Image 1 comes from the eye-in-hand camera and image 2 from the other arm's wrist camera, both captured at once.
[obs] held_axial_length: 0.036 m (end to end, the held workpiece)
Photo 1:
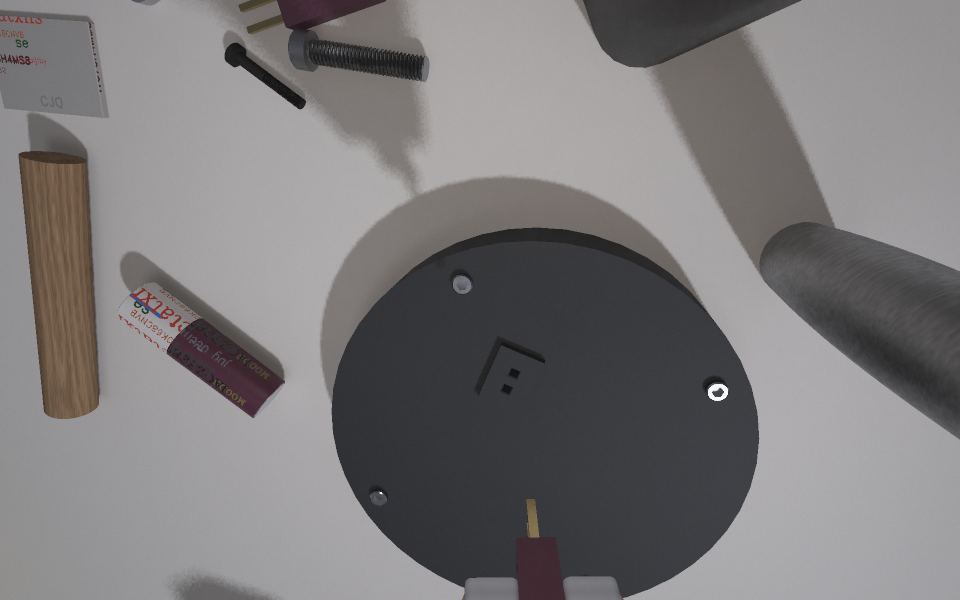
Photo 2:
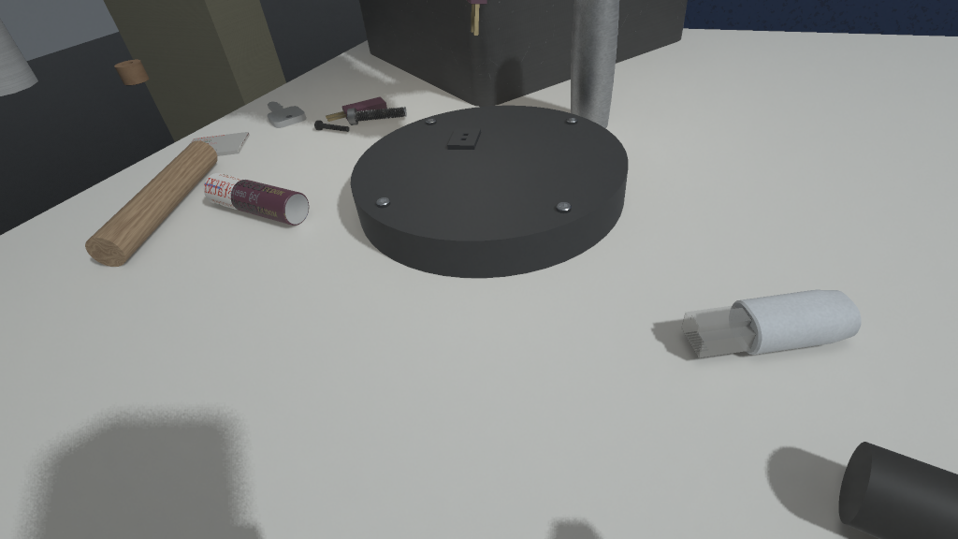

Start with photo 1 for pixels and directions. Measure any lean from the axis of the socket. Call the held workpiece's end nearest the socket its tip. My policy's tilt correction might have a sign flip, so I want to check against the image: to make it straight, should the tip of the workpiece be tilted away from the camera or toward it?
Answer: The tip should be tilted toward the camera.
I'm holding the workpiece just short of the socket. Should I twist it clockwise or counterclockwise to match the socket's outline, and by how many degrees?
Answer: Clockwise, 23 degrees.
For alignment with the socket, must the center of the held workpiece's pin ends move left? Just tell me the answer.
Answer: Yes
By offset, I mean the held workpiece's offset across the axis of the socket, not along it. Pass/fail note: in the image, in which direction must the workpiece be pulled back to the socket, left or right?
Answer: Left
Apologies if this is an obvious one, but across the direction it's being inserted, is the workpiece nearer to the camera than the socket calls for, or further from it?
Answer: further
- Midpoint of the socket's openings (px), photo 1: (510, 381)
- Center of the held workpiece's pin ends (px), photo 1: (530, 514)
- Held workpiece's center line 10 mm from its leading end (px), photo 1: (535, 559)
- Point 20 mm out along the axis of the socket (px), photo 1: (501, 424)
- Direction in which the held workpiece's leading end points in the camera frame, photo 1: [0.03, -0.30, 0.95]
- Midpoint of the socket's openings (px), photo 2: (464, 136)
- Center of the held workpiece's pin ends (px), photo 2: (474, 33)
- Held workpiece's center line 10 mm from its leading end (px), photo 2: (475, 5)
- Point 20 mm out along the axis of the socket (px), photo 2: (459, 92)
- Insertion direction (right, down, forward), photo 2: [0.08, 0.77, 0.64]
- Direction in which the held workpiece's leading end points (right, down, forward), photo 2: [-0.04, 0.80, 0.60]
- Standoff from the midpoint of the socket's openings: 43.2 mm
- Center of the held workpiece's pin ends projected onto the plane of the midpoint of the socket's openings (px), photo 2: (482, 136)
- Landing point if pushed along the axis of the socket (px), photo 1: (540, 393)
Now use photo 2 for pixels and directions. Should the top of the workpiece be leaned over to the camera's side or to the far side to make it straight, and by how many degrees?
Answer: To the camera's side, 3 degrees.
